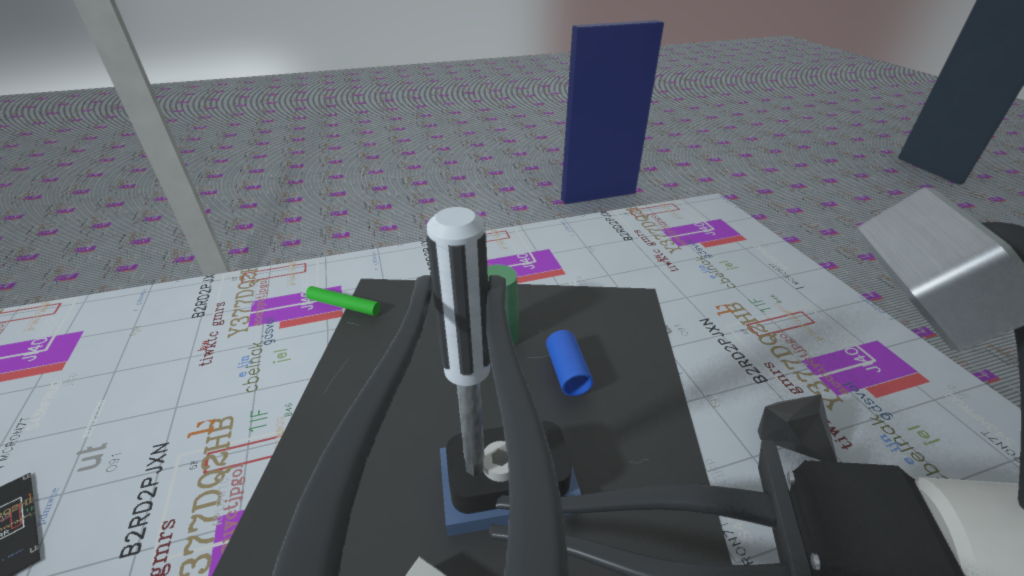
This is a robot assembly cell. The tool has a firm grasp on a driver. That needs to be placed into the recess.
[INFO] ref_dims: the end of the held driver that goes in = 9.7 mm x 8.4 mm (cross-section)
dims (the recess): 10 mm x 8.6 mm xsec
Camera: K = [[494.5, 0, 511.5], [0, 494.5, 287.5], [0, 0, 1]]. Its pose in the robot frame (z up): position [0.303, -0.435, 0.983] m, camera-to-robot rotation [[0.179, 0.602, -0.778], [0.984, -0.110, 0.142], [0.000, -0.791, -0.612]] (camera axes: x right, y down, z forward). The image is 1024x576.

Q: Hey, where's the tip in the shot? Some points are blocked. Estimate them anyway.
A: (475, 468)

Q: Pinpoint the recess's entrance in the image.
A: (500, 457)

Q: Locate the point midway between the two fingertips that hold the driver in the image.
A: (461, 278)

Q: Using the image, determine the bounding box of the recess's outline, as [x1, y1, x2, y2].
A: [491, 448, 509, 465]

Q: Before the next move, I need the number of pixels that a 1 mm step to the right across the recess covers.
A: 2.0

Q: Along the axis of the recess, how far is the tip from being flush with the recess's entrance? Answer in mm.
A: 0.2 mm

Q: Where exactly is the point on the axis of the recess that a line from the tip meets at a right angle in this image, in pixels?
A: (500, 456)

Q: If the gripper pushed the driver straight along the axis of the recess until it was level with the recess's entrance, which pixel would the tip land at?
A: (475, 468)

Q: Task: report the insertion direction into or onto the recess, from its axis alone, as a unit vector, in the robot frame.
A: [0.00, 0.00, -1.00]

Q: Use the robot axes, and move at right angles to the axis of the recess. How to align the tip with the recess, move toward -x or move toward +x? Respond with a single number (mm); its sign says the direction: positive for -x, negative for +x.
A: 3.9

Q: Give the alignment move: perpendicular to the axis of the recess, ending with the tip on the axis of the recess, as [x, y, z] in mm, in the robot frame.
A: [-3.9, 13.2, 0.0]

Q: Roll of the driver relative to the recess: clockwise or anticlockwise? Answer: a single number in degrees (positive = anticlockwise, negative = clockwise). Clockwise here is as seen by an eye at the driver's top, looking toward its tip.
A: -12

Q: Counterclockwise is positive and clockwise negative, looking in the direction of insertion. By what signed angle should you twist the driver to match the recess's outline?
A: +12°

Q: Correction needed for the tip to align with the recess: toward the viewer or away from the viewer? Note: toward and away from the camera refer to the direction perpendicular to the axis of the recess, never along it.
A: away

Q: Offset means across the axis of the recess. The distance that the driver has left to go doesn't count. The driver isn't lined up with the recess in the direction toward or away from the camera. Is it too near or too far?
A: Too near

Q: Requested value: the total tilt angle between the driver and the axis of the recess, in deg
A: 0°
